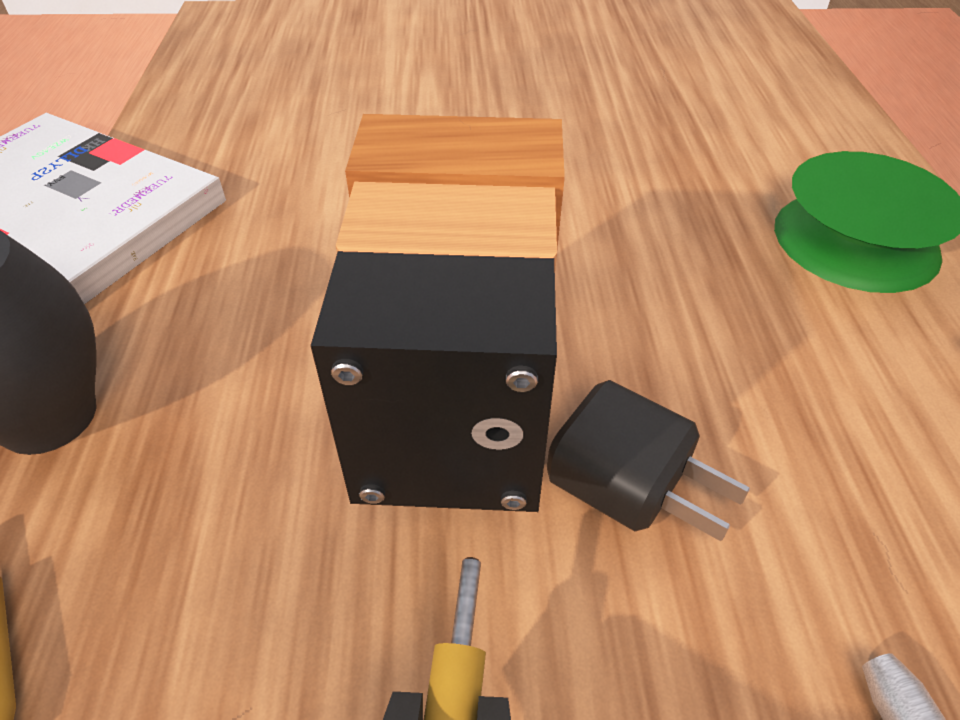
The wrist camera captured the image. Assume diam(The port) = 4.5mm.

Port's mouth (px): (497, 434)
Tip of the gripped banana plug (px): (472, 559)
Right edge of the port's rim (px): (509, 434)
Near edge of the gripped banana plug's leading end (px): (472, 557)
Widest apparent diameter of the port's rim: 24 px
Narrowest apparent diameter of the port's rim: 14 px
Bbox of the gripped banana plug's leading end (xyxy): [465, 556, 478, 561]
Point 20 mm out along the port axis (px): (493, 530)
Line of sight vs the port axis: 54°
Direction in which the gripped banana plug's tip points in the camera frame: [0.12, -0.83, 0.54]
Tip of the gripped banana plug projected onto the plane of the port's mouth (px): (474, 519)
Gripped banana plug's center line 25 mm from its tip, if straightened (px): (464, 683)
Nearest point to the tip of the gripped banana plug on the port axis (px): (495, 477)
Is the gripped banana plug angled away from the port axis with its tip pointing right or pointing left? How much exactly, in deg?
Right, 4°
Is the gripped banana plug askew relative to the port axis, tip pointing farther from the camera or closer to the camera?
Closer
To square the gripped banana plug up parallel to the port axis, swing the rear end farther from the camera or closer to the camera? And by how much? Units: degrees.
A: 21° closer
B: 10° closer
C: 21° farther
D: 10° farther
B
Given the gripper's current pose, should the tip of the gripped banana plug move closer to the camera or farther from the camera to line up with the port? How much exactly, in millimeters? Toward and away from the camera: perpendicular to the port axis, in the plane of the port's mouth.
Closer, 31.4 mm
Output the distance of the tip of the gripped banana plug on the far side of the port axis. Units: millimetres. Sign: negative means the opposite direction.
31.4
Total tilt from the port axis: 10°
